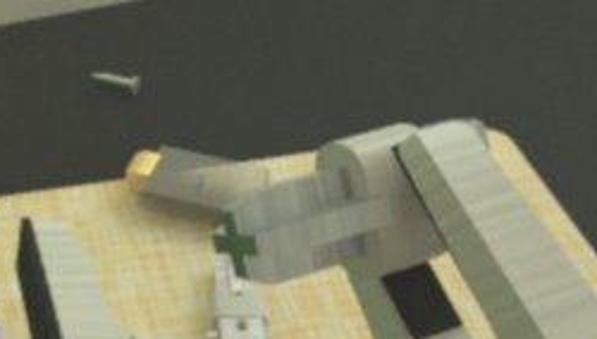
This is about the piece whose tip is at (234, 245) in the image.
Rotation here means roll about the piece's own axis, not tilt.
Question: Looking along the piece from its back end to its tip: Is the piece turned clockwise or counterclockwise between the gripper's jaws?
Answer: counterclockwise
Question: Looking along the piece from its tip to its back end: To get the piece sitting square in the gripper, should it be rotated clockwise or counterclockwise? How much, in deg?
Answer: 23° counterclockwise
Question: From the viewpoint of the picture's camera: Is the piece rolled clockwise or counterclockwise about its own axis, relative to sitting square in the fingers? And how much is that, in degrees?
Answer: 23° clockwise
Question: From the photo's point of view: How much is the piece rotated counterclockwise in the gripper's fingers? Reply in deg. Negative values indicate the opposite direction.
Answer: -23
